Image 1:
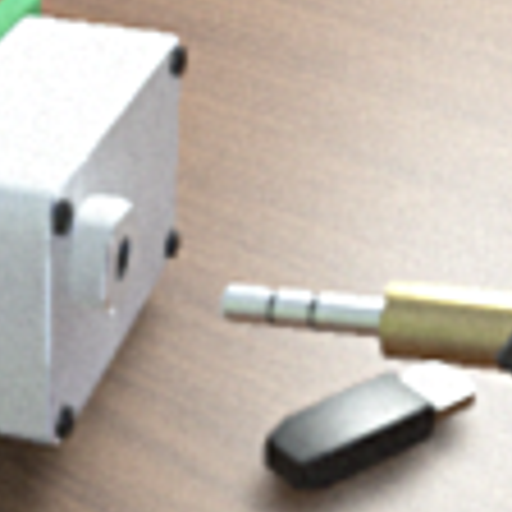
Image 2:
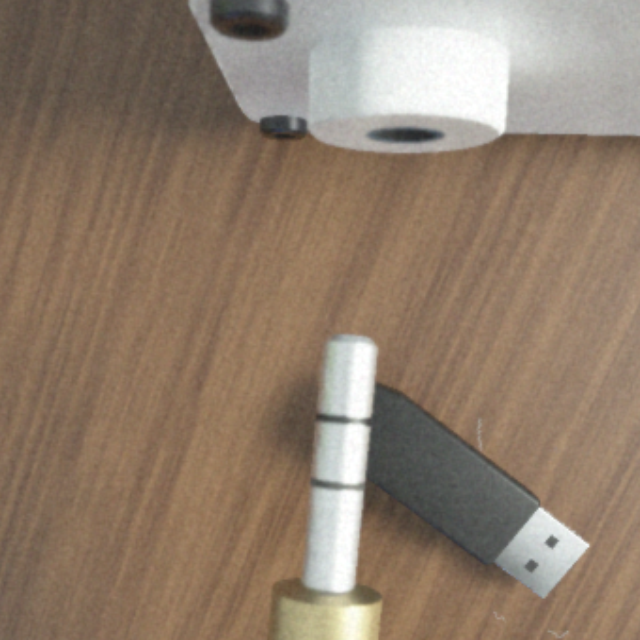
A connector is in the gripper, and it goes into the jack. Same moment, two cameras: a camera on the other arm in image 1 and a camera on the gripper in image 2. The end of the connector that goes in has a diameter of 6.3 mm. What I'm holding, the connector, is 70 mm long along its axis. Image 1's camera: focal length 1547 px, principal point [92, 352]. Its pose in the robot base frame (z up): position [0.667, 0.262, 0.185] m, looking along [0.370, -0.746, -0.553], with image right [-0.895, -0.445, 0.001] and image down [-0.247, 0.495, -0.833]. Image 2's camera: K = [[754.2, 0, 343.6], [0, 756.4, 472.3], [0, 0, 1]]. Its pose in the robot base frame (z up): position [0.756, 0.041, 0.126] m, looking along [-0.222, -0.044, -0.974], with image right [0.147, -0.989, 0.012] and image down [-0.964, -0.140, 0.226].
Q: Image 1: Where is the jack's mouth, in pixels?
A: [122, 258]
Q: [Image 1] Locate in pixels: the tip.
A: [225, 303]
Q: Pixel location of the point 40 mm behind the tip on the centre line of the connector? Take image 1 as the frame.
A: [447, 326]
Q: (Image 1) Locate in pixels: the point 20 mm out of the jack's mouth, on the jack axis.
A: [226, 276]
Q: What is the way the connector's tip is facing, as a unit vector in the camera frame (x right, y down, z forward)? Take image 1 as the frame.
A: [-0.91, -0.11, 0.40]
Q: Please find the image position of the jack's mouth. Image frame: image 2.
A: [405, 135]
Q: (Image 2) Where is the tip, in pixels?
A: [351, 336]
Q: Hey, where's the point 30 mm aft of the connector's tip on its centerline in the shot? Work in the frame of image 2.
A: [327, 591]
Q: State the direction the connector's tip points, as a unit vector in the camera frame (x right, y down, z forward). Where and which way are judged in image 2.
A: [0.09, -0.99, -0.10]
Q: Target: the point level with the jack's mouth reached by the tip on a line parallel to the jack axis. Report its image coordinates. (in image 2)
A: [354, 138]
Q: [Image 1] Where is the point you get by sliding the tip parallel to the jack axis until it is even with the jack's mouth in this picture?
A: [113, 283]
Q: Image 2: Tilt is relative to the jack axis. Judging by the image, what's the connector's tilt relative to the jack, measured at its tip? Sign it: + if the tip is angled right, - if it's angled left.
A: 4°
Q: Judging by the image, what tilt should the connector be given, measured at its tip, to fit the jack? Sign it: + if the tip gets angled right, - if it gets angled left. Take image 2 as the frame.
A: -4°
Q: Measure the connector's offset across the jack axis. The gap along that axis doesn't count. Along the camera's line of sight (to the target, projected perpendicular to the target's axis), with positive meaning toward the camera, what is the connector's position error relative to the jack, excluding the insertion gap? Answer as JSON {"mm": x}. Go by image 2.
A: {"mm": -1.9}
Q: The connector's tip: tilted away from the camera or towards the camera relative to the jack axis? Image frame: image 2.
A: away
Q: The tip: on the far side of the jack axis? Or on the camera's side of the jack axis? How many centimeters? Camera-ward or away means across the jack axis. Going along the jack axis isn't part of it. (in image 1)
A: camera's side, 0.34 cm
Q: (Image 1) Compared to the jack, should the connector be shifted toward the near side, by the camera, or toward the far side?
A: Toward the far side, 3.4 mm.
